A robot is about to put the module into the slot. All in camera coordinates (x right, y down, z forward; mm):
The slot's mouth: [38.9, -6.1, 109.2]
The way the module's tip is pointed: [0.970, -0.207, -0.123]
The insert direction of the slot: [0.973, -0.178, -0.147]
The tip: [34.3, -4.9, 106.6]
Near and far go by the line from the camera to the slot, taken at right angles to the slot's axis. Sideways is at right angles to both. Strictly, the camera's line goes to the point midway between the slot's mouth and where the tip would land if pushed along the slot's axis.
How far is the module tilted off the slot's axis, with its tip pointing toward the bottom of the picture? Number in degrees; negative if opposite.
-2
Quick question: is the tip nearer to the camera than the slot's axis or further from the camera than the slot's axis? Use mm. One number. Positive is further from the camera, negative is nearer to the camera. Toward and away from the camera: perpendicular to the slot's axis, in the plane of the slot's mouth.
-3.3
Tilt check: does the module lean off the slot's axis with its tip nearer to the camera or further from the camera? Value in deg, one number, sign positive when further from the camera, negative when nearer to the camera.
1
